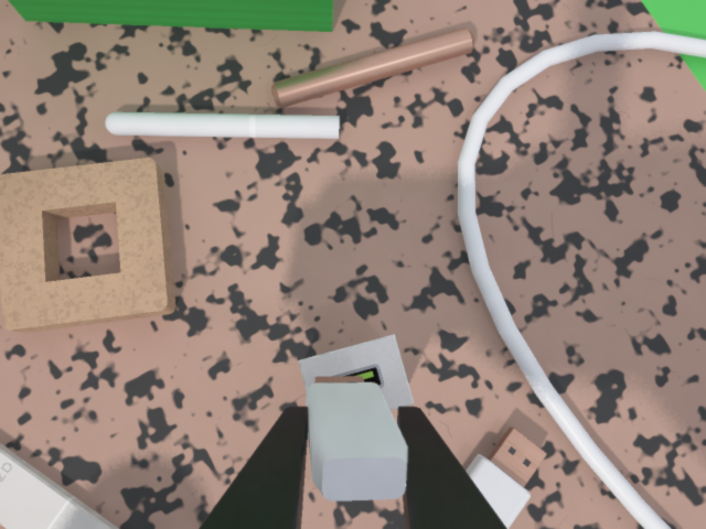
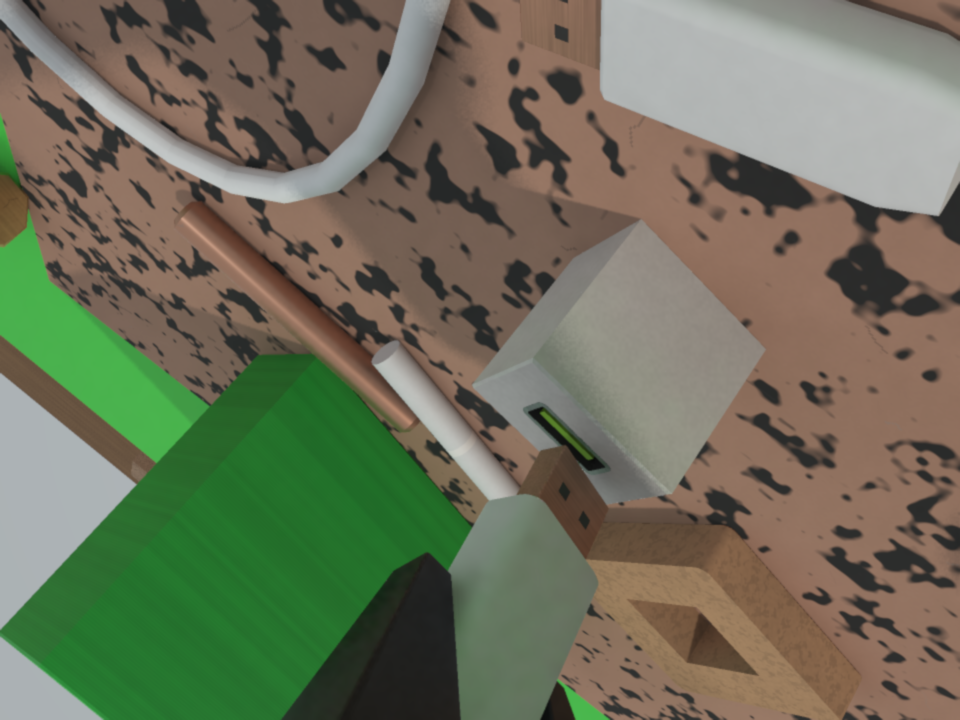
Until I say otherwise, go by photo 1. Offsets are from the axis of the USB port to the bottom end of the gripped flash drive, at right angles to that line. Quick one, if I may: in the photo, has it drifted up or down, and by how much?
Down, 0.6 mm
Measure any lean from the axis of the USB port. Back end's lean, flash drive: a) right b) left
a
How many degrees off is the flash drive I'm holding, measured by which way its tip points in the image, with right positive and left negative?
-4°
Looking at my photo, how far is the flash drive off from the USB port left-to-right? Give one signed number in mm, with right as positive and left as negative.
-4.6 mm
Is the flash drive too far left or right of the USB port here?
left
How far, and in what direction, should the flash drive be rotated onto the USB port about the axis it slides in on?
15 degrees counterclockwise
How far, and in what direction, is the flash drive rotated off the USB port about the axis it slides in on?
15 degrees clockwise
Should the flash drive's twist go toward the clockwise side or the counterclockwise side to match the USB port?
counterclockwise
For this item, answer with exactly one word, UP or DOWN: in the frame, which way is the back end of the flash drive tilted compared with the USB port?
DOWN
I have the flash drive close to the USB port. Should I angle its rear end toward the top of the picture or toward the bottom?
Top
